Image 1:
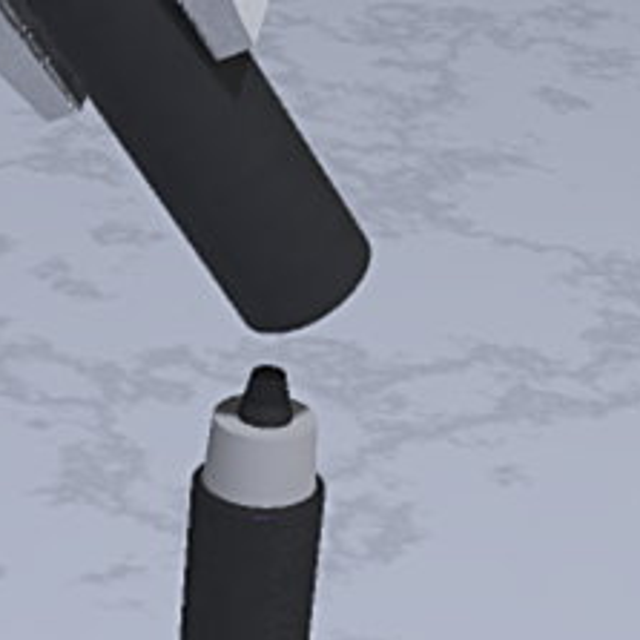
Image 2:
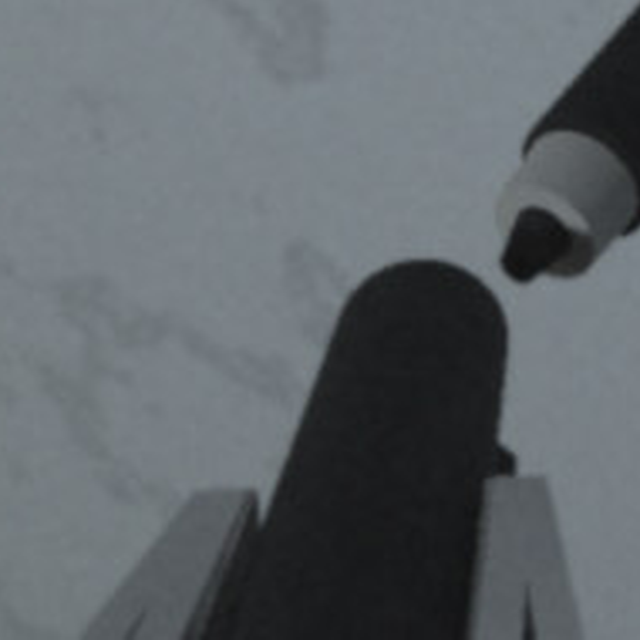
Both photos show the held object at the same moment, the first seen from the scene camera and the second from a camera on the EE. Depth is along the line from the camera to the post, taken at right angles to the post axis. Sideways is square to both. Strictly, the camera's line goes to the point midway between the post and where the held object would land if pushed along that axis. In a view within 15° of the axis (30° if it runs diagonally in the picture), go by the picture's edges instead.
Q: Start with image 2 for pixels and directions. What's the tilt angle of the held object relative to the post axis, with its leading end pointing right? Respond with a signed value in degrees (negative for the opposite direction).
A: -12
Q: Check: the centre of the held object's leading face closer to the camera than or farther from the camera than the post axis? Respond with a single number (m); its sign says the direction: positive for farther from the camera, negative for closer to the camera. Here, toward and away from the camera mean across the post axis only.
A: +0.0018
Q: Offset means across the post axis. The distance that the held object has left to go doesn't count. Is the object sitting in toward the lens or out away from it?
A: out
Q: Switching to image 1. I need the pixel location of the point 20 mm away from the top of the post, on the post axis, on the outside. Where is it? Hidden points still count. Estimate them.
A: [284, 201]
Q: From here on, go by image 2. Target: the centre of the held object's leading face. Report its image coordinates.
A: [422, 340]
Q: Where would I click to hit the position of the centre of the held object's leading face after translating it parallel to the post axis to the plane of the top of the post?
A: [487, 259]
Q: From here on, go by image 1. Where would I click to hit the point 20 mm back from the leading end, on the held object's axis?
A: [215, 143]
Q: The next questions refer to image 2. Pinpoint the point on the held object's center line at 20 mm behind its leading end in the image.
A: [394, 456]
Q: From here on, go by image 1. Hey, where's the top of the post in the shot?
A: [268, 372]
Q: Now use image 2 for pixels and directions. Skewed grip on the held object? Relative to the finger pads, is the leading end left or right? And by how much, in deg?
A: 0°
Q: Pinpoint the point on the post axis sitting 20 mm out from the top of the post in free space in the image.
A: [397, 421]
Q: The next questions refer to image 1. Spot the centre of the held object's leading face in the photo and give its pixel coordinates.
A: [306, 282]
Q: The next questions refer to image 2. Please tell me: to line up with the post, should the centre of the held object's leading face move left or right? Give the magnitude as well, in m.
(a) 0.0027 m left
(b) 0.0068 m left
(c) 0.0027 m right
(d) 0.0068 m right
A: c
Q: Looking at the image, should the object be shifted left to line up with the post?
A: No
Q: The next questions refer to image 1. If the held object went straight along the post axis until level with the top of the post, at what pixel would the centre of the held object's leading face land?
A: [297, 378]
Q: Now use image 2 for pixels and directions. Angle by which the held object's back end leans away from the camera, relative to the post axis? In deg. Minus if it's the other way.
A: -34
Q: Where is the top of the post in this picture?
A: [516, 268]
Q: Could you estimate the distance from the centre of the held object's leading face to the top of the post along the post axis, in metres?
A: 0.0113
